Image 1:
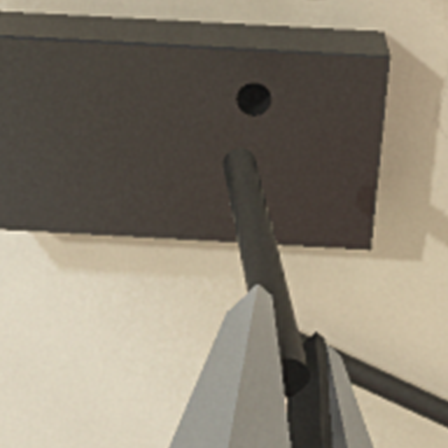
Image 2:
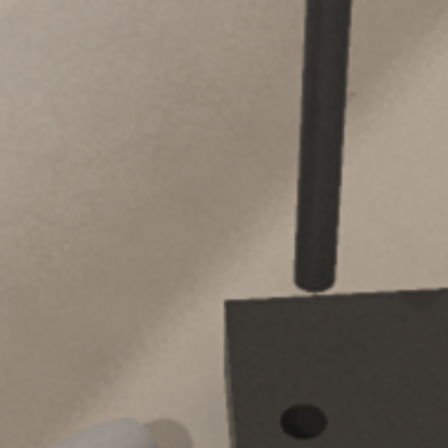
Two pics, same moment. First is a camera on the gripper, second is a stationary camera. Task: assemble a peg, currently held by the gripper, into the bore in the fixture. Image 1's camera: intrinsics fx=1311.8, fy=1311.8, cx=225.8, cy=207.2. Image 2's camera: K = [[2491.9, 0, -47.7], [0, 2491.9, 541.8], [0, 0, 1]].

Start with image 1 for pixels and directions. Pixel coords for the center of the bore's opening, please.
[253, 99]
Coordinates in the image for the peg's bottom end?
[239, 163]
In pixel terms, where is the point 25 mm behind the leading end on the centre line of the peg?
[253, 227]
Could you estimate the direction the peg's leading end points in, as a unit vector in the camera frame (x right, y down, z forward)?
[-0.08, -0.43, 0.90]
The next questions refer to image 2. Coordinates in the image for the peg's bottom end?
[314, 279]
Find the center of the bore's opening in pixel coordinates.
[303, 421]
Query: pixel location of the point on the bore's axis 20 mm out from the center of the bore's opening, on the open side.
[307, 330]
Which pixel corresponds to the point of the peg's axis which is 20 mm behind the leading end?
[320, 162]
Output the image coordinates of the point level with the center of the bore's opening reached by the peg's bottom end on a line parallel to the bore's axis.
[308, 431]
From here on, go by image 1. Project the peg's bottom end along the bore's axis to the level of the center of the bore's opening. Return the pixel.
[243, 101]
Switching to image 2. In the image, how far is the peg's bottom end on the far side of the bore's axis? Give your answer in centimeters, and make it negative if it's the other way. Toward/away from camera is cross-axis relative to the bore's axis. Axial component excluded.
-0.19
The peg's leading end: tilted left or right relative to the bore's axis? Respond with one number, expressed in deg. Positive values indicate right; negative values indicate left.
0
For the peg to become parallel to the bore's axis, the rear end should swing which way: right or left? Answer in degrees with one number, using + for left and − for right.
0
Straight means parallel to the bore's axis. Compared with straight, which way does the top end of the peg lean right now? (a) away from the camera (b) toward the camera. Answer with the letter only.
a
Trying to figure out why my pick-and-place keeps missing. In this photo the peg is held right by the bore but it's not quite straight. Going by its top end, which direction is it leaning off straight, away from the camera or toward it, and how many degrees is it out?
Away from the camera, 7°
